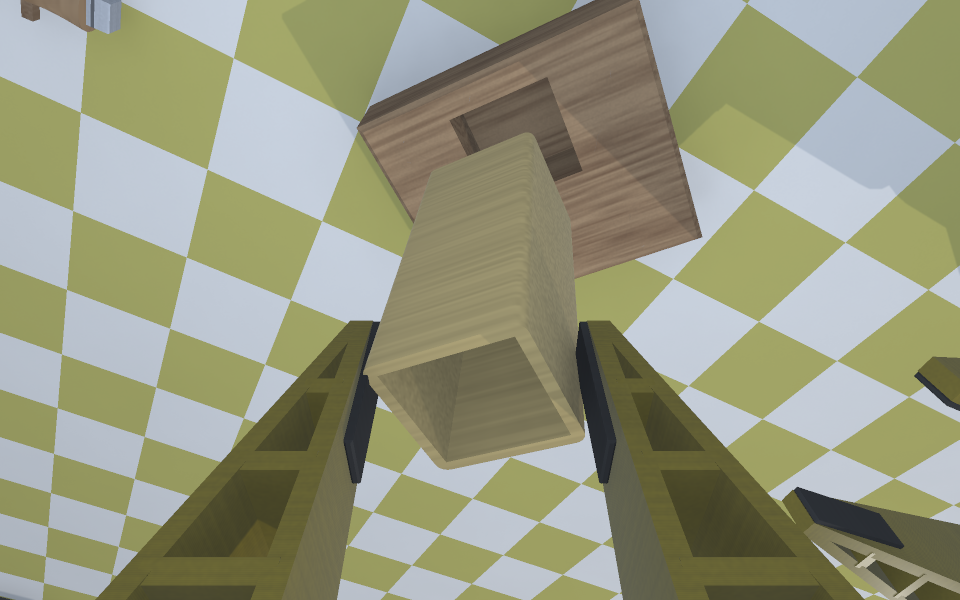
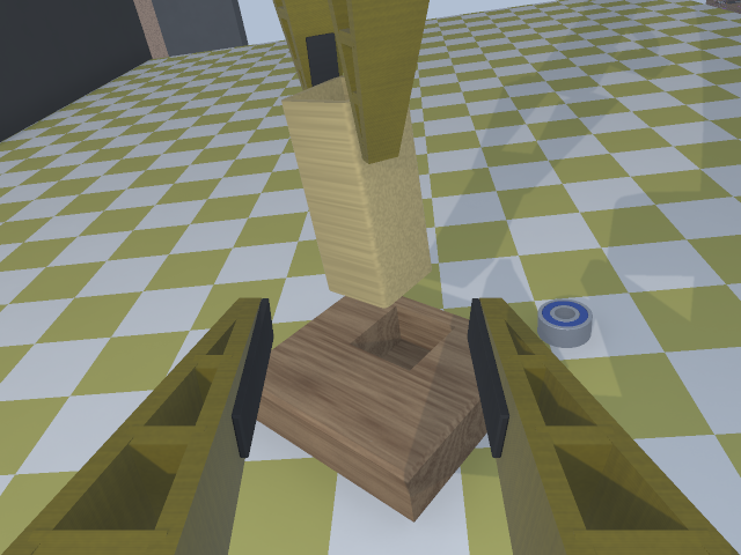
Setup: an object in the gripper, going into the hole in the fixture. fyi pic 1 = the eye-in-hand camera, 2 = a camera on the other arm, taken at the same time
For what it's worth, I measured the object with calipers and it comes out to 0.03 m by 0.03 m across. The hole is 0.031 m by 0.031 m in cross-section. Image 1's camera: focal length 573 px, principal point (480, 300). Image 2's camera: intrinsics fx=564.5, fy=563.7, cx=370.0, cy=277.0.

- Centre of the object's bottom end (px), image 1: (501, 199)
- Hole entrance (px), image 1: (517, 145)
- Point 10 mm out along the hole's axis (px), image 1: (517, 159)
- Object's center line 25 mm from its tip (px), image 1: (495, 251)
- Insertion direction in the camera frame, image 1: [0.06, -0.61, 0.79]
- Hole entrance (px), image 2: (402, 335)
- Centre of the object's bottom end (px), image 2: (380, 279)
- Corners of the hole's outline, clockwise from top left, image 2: (349, 344), (396, 305), (455, 327), (409, 370)
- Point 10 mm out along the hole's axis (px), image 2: (399, 315)
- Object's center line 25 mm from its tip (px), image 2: (369, 221)
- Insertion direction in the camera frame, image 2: [0.14, 0.84, 0.52]
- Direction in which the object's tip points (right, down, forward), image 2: [0.17, 0.84, 0.51]
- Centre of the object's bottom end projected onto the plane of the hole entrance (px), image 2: (389, 334)
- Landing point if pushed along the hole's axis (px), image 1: (503, 158)
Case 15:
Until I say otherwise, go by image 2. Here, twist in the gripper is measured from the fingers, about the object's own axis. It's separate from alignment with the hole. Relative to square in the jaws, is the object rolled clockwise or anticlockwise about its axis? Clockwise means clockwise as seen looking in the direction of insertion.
Anticlockwise
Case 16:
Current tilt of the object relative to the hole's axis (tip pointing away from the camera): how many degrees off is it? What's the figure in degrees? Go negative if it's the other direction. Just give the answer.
-1
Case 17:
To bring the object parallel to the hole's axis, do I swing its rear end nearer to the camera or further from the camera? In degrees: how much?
Nearer, 1°
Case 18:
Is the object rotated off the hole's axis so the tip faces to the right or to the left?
Right
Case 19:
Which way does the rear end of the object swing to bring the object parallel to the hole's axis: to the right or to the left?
Right
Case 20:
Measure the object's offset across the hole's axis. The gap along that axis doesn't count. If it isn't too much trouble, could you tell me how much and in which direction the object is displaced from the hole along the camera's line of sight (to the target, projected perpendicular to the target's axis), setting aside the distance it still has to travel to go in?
2.2 mm away from the camera
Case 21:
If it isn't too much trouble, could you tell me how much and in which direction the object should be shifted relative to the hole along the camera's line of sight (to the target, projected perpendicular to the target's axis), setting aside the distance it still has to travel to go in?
2.2 mm toward the camera
